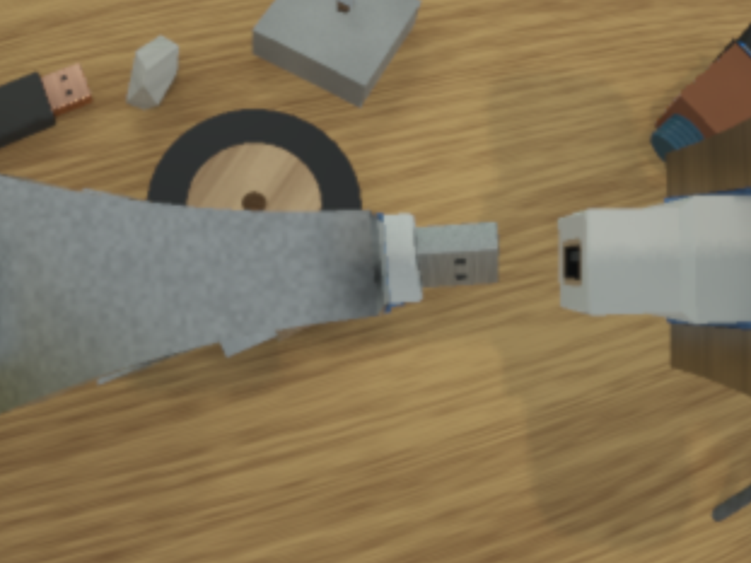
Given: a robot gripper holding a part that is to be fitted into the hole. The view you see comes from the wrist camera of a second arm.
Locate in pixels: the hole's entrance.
(572, 262)
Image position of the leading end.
(498, 253)
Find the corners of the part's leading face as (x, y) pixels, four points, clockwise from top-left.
(496, 220), (499, 248), (499, 283), (497, 257)
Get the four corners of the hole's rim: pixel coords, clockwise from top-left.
(563, 246), (580, 244), (581, 280), (564, 278)
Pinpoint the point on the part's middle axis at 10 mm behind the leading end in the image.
(431, 257)
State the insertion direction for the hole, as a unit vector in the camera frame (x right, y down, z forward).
[1.00, -0.02, -0.04]
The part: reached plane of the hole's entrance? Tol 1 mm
No
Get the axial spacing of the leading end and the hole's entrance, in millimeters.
10 mm
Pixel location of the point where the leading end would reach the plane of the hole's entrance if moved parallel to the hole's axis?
(566, 251)
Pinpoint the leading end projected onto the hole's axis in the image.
(501, 264)
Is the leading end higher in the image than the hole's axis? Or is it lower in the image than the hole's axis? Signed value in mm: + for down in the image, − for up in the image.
-2
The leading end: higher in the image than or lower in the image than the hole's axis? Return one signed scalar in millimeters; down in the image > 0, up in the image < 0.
-2
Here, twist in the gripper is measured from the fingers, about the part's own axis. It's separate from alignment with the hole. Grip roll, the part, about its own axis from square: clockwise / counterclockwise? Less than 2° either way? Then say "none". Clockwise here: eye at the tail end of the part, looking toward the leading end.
Counterclockwise
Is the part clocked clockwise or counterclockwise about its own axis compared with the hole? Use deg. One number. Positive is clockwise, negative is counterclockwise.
-26
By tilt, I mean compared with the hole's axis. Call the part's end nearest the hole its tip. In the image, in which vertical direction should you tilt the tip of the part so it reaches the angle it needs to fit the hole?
Down
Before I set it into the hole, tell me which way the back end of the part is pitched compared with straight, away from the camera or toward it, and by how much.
Away from the camera by 4°
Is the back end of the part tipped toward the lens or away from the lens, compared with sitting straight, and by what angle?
Away from the lens, 4°
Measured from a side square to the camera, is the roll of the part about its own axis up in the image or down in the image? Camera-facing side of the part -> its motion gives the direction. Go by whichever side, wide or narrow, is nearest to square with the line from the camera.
Up
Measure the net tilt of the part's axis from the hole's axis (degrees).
5°
